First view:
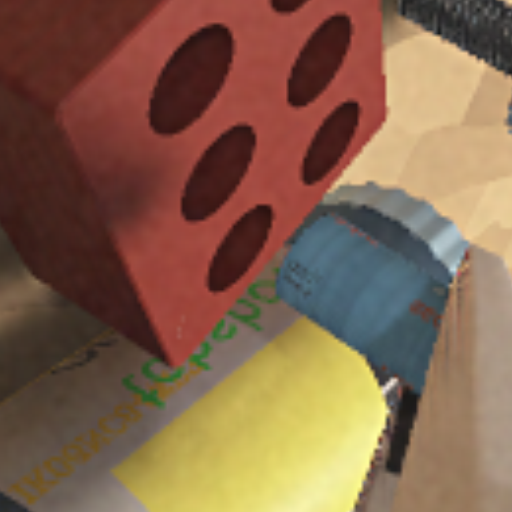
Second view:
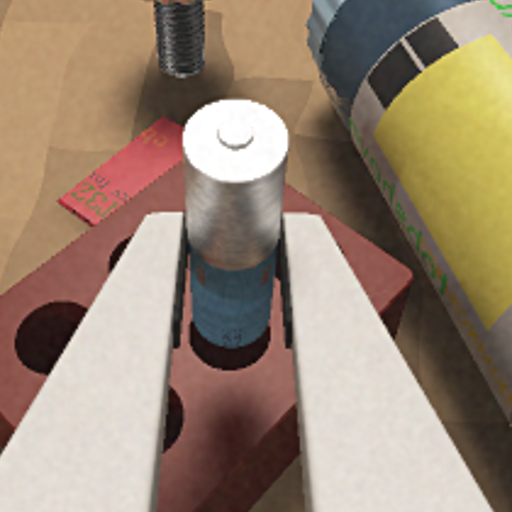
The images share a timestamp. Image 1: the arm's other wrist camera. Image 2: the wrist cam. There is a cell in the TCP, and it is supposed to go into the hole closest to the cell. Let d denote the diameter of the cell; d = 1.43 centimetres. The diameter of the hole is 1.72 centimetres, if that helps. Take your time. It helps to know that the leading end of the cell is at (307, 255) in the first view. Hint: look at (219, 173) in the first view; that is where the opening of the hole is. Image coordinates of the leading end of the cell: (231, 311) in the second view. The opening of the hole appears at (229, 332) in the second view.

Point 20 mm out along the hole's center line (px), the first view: (326, 239)
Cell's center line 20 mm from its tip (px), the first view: (419, 331)
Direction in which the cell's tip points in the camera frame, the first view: [-0.82, -0.49, 0.30]
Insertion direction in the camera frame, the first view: [-0.85, -0.48, 0.22]
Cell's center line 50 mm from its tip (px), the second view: (235, 137)
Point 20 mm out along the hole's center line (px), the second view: (230, 278)
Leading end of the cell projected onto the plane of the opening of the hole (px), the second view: (230, 368)
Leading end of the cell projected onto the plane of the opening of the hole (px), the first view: (188, 182)
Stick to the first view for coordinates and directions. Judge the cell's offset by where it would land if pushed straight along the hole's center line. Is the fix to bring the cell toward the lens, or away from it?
Away from the lens, 7 mm.
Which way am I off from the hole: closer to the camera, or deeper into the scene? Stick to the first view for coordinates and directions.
Closer to the camera.
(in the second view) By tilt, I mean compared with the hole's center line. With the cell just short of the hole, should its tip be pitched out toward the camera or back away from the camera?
Out toward the camera
